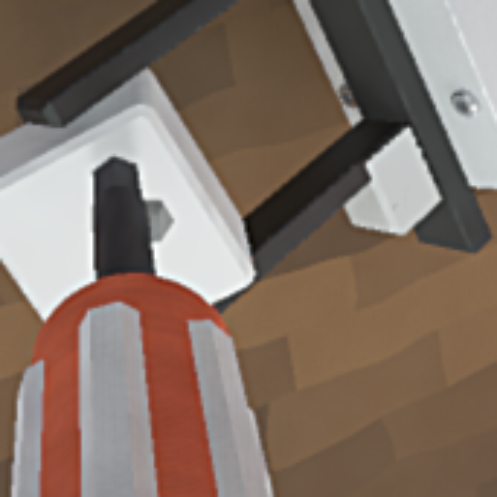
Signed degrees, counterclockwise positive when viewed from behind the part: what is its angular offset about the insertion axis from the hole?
-22

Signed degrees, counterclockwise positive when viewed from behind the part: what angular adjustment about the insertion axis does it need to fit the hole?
+22

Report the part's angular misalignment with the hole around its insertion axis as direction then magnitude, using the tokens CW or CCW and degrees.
CW 22

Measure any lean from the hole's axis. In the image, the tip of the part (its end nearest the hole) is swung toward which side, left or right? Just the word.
left

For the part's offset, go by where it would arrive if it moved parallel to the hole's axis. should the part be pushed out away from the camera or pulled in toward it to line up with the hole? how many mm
pushed out away from the camera, 9 mm

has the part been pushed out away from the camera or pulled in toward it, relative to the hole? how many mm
pulled in toward the camera, 9 mm

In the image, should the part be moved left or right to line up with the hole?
Right

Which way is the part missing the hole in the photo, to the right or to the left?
It's missing it to the left.

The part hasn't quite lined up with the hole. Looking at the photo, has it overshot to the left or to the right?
It has overshot to the left.

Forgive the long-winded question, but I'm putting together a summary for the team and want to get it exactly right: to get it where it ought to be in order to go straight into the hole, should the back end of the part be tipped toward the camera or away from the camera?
Away

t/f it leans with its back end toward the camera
true
